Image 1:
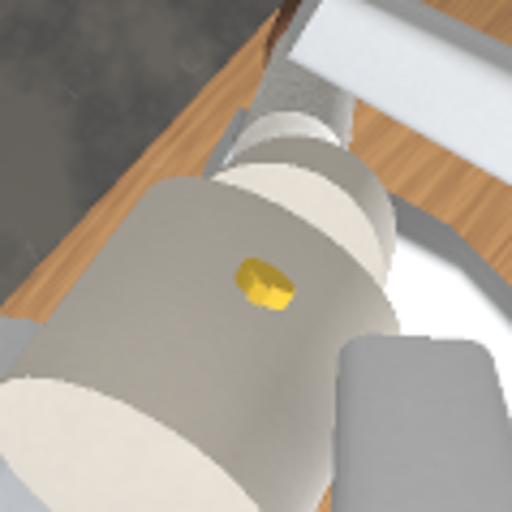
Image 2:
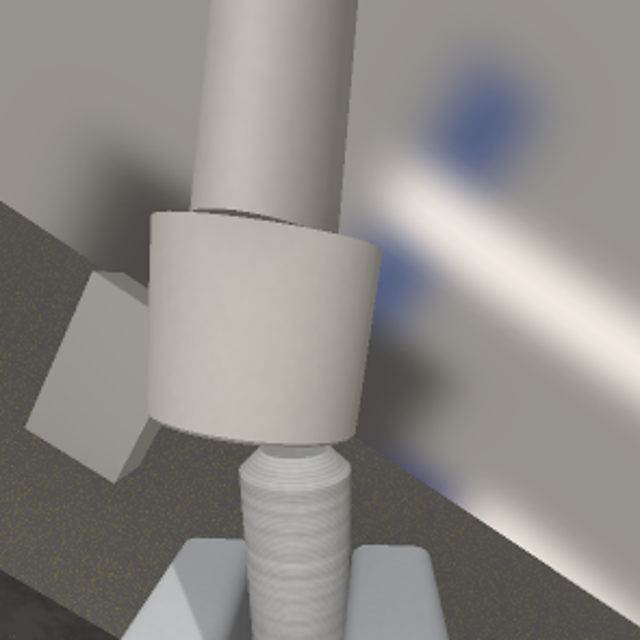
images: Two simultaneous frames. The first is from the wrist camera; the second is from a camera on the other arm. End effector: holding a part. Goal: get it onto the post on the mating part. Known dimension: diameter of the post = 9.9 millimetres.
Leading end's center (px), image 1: (297, 233)
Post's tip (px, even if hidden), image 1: (286, 174)
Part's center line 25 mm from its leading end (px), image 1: (241, 320)
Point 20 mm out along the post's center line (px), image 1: (259, 275)
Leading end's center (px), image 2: (252, 422)
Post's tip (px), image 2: (294, 446)
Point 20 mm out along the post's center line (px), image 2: (285, 185)
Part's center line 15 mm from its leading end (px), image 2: (271, 218)
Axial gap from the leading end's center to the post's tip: 3.2 mm
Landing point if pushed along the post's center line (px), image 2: (255, 458)
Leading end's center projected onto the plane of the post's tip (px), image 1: (300, 218)

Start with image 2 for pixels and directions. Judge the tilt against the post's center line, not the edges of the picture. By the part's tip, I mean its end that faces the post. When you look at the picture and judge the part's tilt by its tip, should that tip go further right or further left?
The tip should go further right.

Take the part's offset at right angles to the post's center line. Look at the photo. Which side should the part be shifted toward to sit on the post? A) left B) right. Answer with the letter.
B

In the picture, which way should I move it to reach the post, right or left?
right

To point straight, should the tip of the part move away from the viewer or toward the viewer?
away

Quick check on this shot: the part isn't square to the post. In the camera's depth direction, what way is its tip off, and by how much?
Toward the camera, 7°

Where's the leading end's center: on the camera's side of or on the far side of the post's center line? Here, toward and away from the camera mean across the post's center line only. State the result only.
Camera's side

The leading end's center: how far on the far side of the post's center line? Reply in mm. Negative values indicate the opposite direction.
-2.5

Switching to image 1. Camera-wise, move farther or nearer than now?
Nearer

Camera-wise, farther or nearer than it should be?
Farther

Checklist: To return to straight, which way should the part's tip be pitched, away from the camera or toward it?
The tip should be pitched 9° toward the camera.

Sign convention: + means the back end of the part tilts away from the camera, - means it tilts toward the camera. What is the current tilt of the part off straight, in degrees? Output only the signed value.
-9
